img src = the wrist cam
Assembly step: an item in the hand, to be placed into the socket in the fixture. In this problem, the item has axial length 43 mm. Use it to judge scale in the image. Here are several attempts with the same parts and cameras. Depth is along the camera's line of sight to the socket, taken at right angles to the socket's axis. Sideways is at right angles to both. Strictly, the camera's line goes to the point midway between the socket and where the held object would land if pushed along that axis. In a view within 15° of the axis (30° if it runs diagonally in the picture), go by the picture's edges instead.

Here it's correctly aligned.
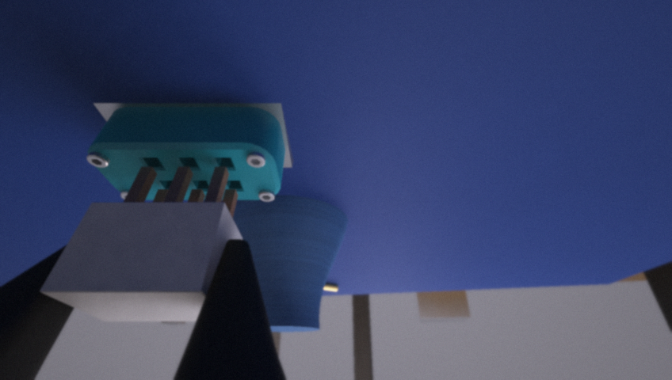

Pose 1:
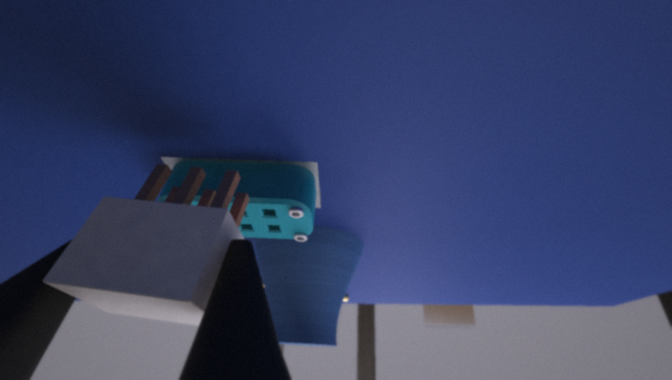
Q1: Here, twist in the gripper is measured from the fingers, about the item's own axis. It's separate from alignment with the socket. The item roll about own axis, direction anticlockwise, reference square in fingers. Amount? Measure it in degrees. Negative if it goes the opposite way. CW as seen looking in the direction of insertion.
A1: 2
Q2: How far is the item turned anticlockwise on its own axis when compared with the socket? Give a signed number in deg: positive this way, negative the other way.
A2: 2
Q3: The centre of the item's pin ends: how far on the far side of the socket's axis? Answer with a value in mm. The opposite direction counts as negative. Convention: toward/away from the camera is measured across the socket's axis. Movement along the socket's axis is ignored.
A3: -21.8

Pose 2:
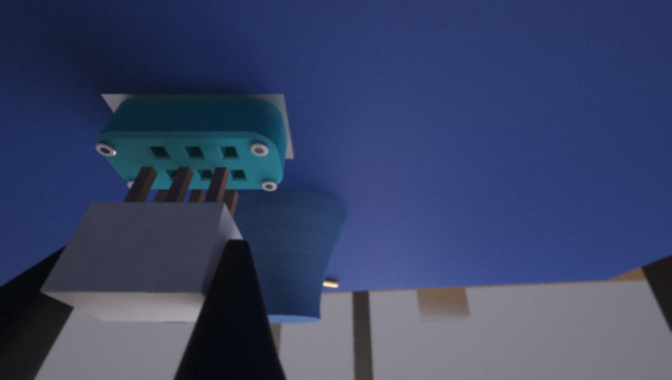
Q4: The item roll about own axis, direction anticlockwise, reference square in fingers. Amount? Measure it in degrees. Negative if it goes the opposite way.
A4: 0
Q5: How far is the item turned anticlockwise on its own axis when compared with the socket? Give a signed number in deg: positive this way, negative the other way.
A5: 0

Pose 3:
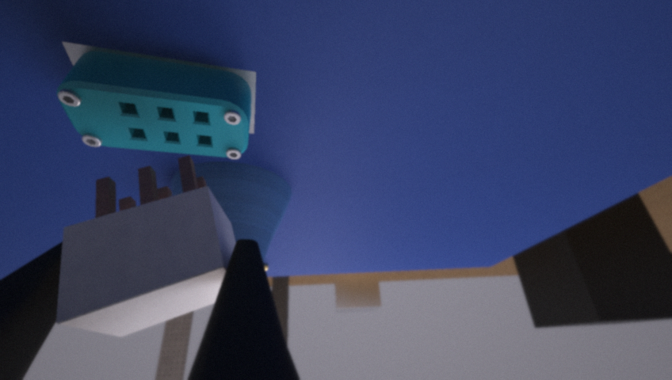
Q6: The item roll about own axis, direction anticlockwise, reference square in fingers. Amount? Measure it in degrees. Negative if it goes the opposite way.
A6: -1
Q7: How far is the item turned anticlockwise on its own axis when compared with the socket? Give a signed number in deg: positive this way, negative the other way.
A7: 13
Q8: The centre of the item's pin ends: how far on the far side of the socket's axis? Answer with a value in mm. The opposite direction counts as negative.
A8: 1.1

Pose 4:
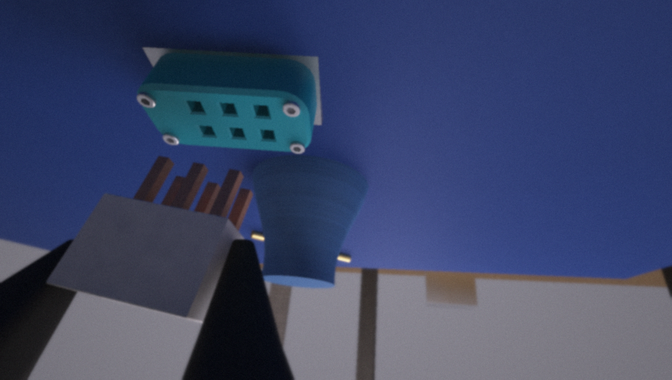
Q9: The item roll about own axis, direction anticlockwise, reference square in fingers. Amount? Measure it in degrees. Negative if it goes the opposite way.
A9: 1
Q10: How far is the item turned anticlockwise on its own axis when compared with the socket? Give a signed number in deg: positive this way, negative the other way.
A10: 0
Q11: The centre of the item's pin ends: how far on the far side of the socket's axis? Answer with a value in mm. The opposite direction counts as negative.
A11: 2.5

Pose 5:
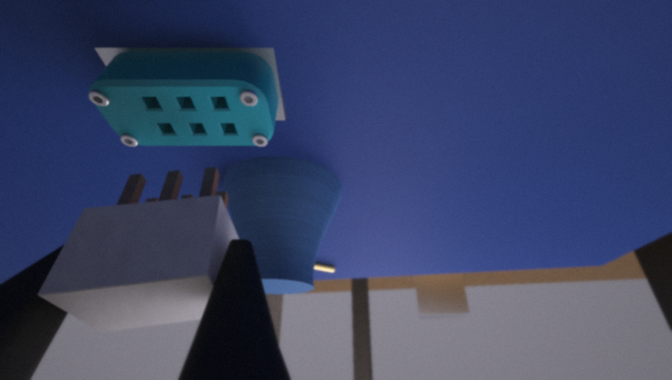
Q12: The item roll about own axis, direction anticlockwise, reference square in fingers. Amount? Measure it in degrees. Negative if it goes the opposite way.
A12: 0
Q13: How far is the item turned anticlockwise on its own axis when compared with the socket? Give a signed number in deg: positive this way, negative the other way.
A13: 0
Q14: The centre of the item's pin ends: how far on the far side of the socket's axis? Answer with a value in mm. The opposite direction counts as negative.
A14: 9.4

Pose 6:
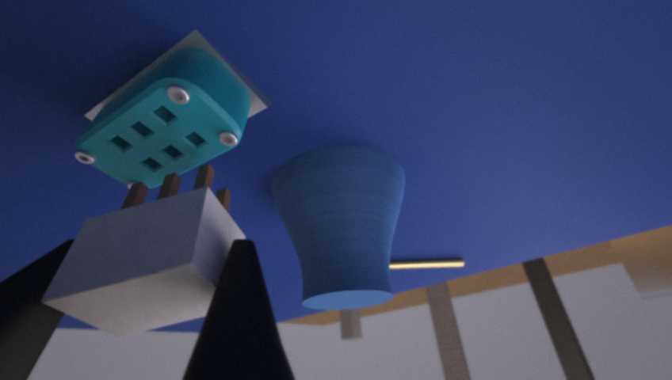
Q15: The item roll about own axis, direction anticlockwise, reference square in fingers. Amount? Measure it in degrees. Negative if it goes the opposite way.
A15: 13
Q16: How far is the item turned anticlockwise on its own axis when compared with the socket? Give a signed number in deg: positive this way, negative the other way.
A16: -19
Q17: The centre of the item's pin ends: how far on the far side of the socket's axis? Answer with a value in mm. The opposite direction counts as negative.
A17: 4.9

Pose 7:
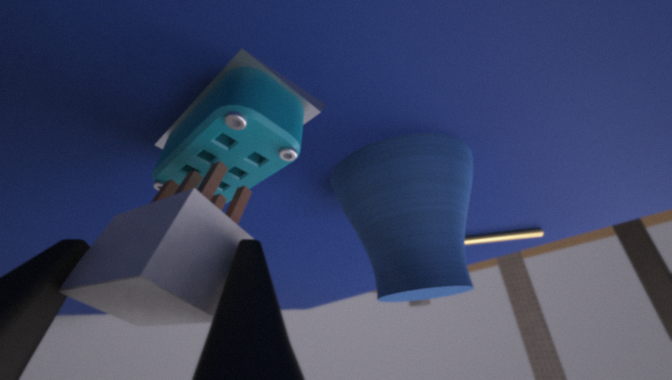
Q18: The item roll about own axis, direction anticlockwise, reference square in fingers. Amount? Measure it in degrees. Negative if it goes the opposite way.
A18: 29
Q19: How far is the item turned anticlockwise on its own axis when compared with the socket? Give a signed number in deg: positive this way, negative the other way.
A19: -13
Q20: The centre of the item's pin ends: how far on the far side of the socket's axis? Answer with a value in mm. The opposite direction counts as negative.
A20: 4.9
